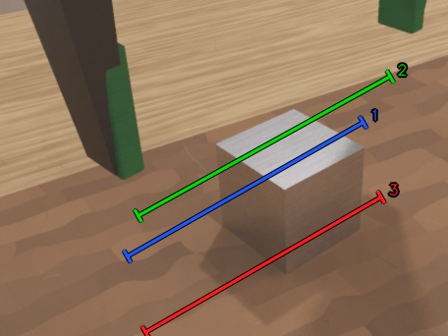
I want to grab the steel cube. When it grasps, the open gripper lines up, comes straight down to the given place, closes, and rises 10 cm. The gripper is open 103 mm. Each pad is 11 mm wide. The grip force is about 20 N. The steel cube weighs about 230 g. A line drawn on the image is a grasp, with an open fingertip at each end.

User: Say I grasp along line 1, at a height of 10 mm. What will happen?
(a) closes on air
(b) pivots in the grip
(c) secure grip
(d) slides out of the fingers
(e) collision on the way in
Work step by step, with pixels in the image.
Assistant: Open fingertips: [127, 256] and [363, 122]
Way in: clear.
The fingers overlap it by 21 mm from their tips.
Width at the pads: 30 mm
Once gripped, the pads press on it head-on.
Weight: about 230 g
Center of mass: [290, 188], 14 mm horizontally from the middle of where it's gripped
The pads can hold that.
Answer: c
